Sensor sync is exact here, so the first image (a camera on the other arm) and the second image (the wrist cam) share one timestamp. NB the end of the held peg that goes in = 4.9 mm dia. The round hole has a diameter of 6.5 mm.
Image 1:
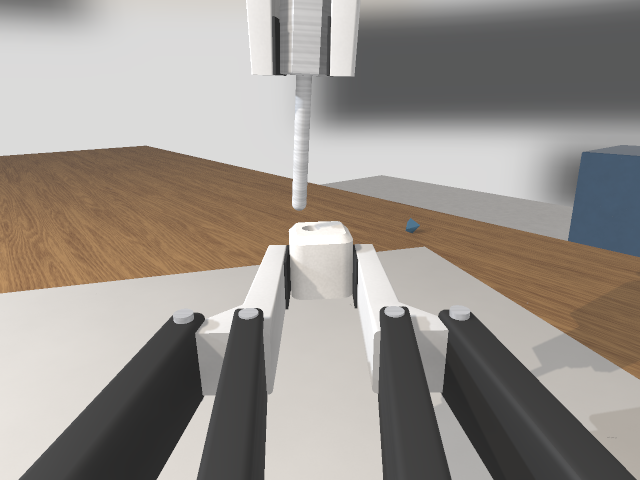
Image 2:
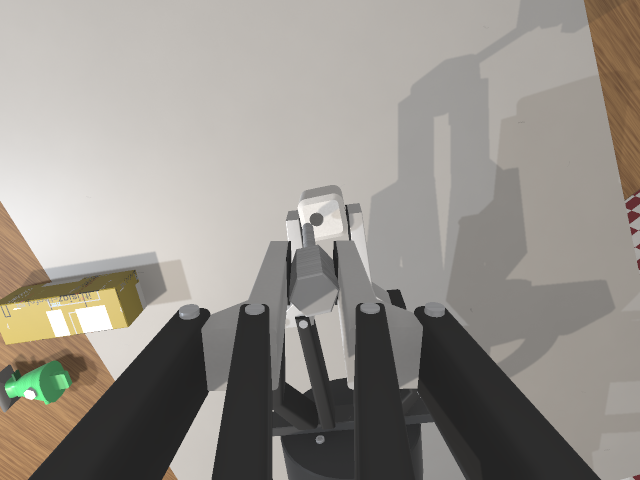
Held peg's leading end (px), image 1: [298, 210]
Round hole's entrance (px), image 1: [311, 228]
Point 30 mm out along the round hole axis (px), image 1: [309, 139]
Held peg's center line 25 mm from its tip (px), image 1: [301, 135]
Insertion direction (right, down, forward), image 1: [0.01, 0.95, 0.32]
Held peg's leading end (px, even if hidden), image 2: [307, 226]
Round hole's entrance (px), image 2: [316, 219]
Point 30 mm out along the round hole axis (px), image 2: [315, 240]
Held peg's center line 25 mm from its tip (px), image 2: [309, 246]
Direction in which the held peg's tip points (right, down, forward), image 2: [-0.06, -0.34, 0.94]
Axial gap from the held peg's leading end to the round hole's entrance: 7 mm
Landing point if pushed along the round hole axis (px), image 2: [308, 222]
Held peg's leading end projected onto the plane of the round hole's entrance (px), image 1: [299, 229]

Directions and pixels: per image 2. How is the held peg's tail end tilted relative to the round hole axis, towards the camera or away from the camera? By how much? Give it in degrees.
1 degree away

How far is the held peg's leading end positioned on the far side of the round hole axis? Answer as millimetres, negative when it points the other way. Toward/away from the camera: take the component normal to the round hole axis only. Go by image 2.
2

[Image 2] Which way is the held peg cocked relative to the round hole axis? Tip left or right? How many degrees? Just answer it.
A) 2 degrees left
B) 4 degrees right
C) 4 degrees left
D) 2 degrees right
C

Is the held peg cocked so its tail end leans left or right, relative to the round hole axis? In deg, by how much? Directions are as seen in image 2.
4 degrees right

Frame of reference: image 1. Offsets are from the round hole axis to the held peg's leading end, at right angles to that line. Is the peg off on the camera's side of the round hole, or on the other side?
the camera's side

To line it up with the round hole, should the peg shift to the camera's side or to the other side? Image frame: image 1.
the other side
